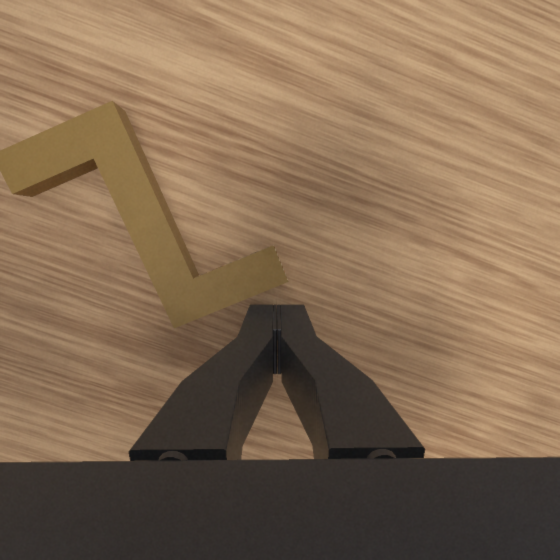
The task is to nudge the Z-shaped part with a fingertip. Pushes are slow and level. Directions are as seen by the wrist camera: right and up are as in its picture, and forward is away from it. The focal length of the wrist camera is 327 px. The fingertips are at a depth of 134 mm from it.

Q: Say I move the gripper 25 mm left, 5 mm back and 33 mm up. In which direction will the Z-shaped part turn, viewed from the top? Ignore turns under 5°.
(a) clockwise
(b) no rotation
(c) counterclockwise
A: c
